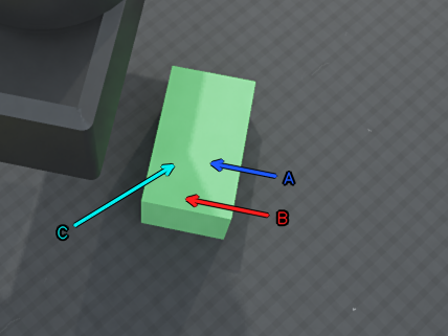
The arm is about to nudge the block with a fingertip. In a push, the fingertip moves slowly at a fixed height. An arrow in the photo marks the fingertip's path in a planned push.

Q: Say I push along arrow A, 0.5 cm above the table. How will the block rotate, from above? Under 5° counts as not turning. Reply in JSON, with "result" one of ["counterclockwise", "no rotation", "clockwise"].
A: {"result": "no rotation"}
